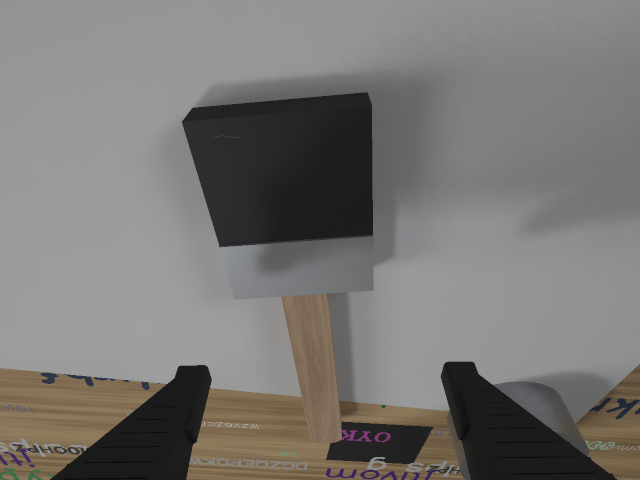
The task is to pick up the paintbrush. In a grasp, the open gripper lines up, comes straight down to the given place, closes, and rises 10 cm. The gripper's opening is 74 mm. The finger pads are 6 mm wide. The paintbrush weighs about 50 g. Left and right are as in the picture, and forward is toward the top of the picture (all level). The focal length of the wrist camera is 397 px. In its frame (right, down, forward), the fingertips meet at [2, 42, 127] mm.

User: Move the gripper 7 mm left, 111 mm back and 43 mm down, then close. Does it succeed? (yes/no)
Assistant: yes

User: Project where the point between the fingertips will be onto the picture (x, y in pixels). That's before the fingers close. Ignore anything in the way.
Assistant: [311, 422]

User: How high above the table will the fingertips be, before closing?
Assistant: 4 mm

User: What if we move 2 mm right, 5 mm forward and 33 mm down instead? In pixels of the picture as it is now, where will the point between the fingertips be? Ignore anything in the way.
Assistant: [330, 287]

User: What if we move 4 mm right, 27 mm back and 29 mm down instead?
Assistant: [333, 350]

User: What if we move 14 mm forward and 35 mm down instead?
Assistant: [324, 264]

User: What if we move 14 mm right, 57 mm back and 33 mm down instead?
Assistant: [352, 384]

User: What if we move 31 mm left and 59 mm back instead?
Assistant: [249, 458]

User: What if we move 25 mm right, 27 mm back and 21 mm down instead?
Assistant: [386, 365]

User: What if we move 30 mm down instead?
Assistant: [324, 303]

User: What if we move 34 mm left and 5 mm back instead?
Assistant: [223, 380]
